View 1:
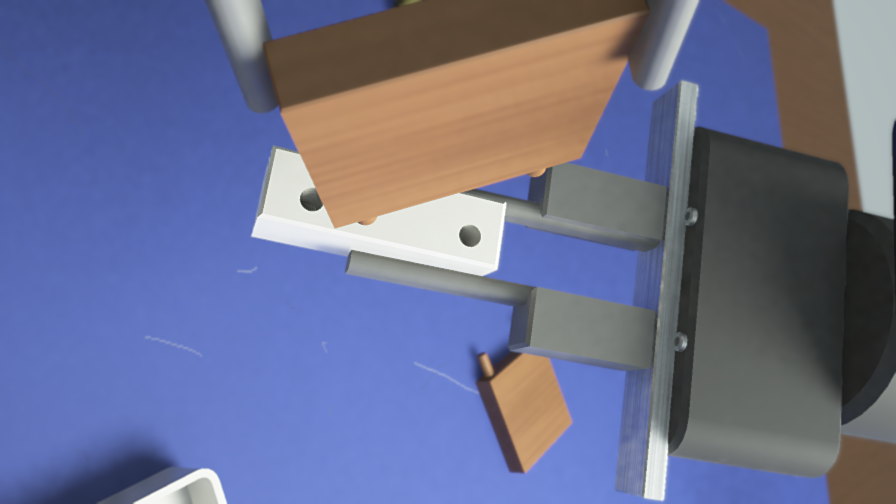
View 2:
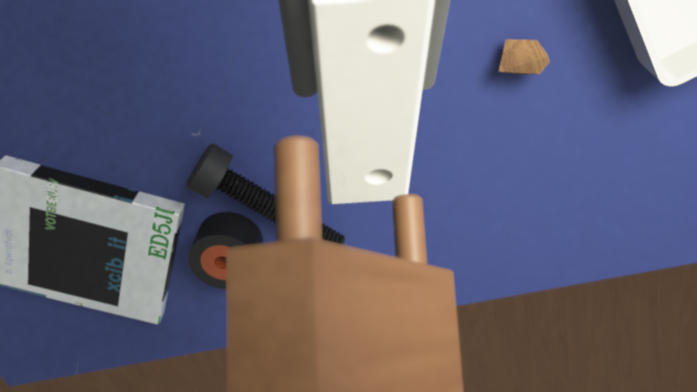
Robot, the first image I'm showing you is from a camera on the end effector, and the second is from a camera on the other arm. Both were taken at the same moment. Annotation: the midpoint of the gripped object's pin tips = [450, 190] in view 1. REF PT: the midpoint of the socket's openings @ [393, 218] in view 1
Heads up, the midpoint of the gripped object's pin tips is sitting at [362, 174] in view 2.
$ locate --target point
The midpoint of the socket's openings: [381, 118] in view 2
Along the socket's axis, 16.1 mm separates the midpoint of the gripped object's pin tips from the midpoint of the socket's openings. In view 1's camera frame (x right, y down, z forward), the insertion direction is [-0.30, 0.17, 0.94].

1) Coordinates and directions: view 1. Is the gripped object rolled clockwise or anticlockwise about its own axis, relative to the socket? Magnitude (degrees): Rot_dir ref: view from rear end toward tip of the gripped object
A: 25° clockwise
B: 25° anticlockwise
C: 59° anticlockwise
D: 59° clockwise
B
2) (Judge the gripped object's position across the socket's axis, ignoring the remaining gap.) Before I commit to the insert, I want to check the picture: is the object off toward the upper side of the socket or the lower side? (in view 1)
It's off toward the upper side in the picture.
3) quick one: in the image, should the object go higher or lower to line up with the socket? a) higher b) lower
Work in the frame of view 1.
b
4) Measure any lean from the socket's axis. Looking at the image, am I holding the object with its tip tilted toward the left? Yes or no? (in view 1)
No
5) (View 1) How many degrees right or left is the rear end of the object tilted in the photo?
17° left.
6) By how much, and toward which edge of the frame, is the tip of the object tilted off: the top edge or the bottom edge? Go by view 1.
4° toward the bottom edge
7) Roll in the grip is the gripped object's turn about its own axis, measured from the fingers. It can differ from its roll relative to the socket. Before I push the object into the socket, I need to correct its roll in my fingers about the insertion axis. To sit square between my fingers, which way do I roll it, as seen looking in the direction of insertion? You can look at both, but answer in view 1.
Clockwise
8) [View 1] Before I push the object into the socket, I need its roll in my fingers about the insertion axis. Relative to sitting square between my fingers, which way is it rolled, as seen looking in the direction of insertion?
Counterclockwise
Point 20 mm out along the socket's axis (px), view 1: [415, 197]
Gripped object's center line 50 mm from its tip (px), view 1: [455, 87]
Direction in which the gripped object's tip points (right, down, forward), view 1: [-0.01, 0.25, 0.97]
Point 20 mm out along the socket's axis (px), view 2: [393, 221]
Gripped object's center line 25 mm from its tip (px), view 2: [371, 347]
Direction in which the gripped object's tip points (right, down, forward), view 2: [-0.05, -0.98, 0.21]
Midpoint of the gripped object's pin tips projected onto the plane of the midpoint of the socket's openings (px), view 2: [354, 89]
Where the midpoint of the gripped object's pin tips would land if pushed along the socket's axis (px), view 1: [430, 207]
